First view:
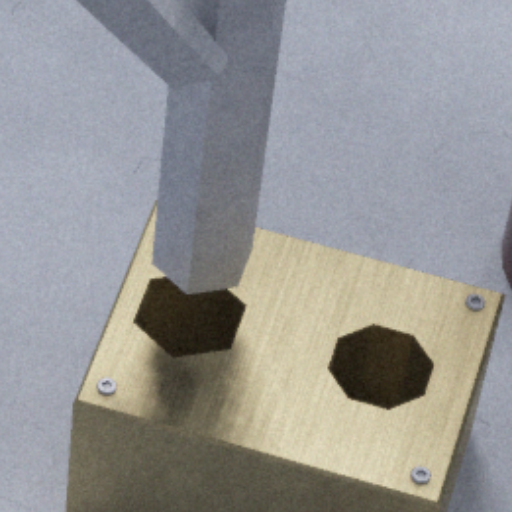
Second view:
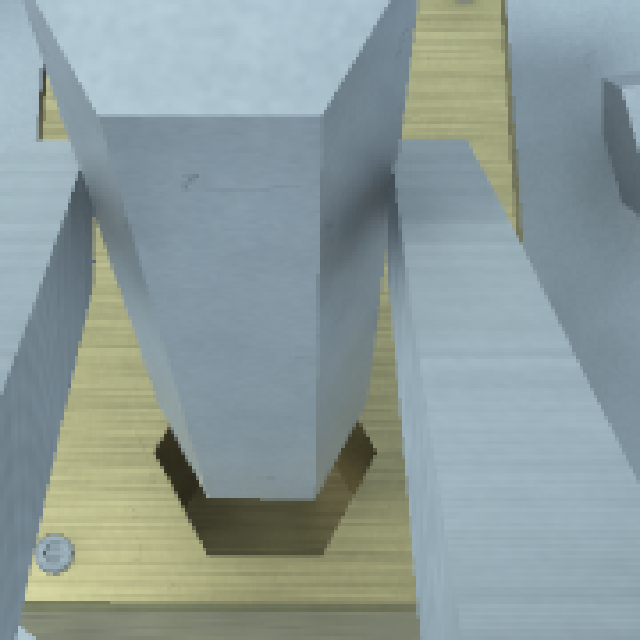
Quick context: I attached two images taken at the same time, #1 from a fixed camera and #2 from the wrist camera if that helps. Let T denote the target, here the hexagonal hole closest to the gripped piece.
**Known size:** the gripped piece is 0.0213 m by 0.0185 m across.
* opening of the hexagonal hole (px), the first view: (189, 313)
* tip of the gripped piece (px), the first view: (202, 256)
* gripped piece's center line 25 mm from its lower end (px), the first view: (211, 176)
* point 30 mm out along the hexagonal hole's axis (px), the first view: (200, 222)
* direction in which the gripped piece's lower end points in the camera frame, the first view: [0.00, 0.59, 0.80]
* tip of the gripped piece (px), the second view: (262, 402)
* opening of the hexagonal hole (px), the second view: (265, 452)
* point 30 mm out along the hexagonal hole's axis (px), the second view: (258, 391)
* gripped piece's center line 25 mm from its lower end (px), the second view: (255, 342)
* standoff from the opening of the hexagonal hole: 19.8 mm
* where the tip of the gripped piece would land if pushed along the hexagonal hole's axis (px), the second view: (266, 441)
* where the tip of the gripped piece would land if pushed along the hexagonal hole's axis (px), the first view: (194, 315)

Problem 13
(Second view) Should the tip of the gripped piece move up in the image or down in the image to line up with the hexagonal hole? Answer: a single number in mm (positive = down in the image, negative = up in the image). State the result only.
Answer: 1.1

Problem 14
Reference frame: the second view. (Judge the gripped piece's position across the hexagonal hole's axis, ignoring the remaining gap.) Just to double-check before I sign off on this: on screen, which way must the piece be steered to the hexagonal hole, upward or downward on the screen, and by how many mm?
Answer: Downward, 1.1 mm
